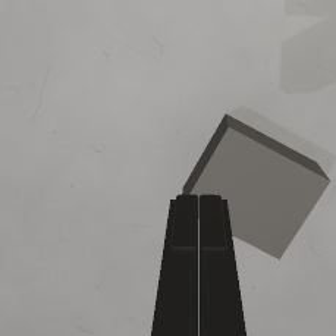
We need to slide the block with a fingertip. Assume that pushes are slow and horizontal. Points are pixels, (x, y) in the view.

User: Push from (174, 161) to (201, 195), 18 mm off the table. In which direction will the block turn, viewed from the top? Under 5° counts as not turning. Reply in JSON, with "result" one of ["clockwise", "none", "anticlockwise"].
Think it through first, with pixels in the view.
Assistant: In the view, it goes mostly down.
The center of mass is at (251, 184).
The push's line passes left of the center of mass.
Pushing down, left of the center of mass, turns it counterclockwise.
Answer: {"result": "anticlockwise"}
